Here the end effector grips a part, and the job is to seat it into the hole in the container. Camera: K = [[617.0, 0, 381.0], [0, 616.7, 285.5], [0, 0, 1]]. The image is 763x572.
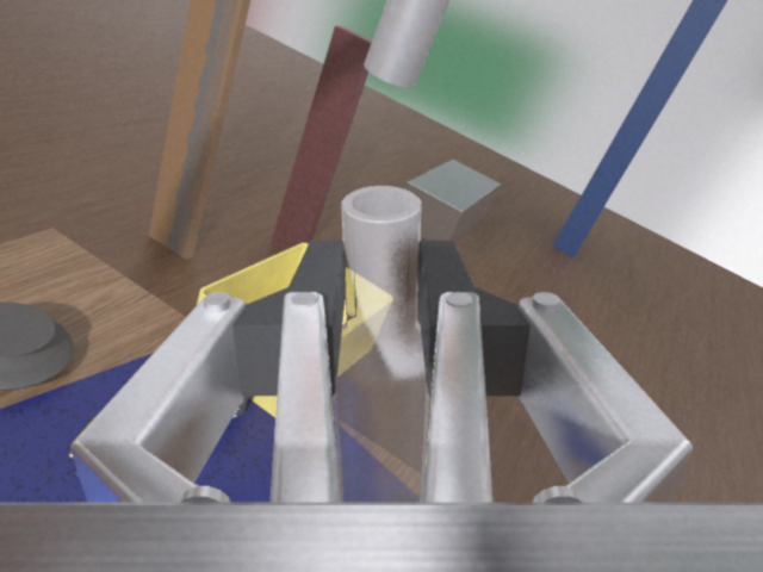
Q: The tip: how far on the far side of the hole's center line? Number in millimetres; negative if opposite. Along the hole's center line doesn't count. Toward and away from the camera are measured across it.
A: -0.3
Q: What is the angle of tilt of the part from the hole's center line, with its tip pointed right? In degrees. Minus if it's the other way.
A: -20.7
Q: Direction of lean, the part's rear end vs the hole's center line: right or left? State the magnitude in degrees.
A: right, 20.7°
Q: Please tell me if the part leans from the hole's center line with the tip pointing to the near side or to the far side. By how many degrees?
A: far side, 2.3°
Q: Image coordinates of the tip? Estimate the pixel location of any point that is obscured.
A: [389, 74]
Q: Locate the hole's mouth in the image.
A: [381, 202]
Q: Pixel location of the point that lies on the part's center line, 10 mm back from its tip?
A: [409, 22]
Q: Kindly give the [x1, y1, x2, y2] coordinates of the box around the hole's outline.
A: [351, 189, 411, 216]
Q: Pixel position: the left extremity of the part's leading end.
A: [364, 64]
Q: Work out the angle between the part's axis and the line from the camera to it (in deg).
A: 73.4°
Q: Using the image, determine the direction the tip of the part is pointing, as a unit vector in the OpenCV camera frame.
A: [-0.35, 0.75, 0.56]
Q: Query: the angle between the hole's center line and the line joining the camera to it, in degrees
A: 63.1°
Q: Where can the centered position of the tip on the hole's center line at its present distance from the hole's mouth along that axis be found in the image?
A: [381, 73]
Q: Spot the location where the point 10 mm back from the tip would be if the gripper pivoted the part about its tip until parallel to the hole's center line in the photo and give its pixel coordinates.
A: [390, 17]
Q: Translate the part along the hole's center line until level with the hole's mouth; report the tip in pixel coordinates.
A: [388, 203]
